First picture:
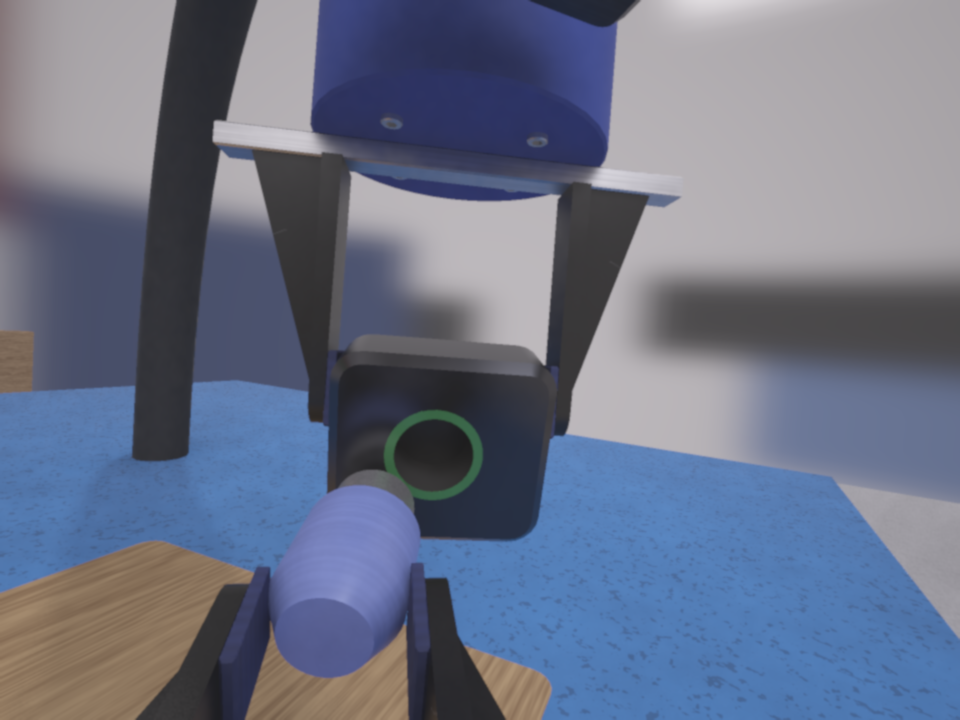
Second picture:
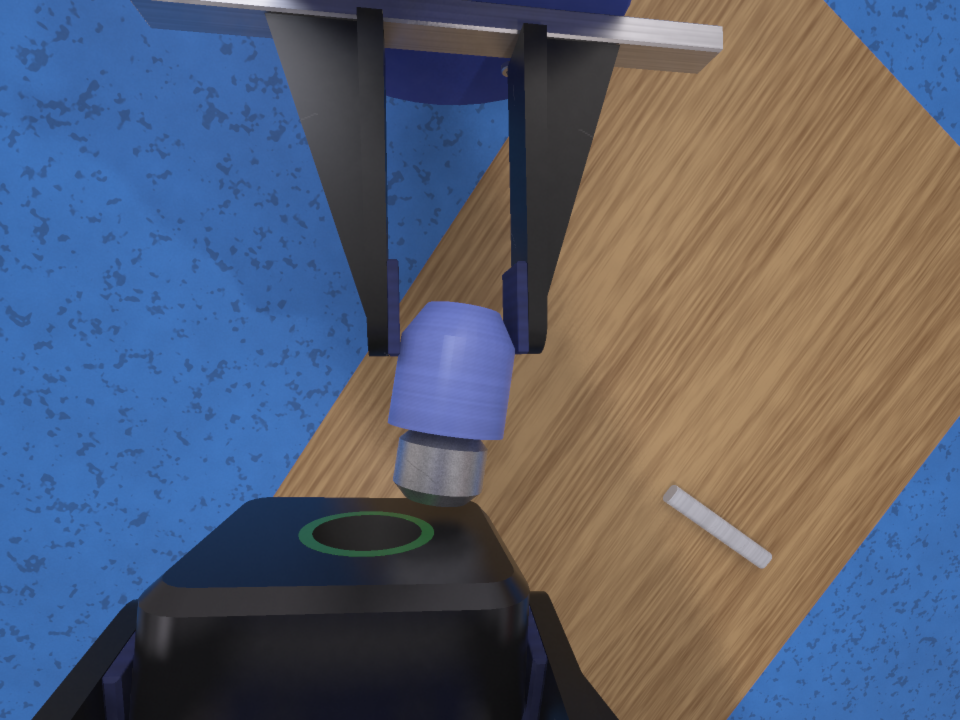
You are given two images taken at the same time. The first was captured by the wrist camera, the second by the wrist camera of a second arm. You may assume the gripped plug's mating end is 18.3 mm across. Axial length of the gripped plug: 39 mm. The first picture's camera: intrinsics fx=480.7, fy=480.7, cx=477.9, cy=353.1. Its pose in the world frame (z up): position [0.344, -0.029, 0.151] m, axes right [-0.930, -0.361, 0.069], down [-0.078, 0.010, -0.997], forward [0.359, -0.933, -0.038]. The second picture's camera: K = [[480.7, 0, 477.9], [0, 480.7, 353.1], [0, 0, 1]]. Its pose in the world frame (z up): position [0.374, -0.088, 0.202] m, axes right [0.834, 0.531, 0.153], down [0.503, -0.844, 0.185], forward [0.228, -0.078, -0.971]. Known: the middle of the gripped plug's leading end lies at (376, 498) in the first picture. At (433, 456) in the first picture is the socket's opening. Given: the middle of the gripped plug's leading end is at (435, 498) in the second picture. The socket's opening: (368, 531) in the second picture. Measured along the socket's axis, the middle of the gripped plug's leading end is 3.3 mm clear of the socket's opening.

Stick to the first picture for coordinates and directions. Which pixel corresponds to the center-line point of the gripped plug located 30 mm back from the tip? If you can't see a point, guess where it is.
(340, 594)
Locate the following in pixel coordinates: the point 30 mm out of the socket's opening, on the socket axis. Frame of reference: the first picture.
(434, 533)
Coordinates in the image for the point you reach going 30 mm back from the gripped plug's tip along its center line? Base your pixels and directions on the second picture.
(457, 353)
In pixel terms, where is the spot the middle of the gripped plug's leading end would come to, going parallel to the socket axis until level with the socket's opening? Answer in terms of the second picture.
(434, 514)
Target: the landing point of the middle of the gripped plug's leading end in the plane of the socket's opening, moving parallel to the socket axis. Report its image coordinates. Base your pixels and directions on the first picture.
(378, 491)
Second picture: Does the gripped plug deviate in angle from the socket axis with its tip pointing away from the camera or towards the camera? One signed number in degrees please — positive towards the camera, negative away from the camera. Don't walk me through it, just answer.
1
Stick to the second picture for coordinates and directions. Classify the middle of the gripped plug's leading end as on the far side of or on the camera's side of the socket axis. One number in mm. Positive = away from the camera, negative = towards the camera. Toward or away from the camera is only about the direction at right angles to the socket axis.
10.3
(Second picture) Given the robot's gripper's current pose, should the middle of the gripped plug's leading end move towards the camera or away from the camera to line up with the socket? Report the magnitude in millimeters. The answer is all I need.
Towards, 10.3 mm
